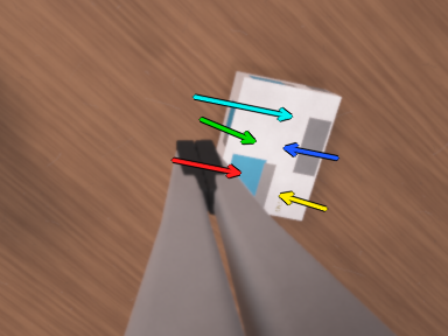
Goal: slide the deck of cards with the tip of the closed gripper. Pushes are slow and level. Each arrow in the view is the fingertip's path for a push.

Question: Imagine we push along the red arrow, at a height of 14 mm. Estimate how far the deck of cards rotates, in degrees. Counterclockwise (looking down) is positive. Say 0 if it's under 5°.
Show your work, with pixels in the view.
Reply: The push goes from (173, 160) to (238, 172).
In the view, it goes mostly right.
The center of mass is at (269, 145).
The push's line passes below the center of mass.
Pushing right, below the center of mass, turns it counterclockwise.
Answer: 18
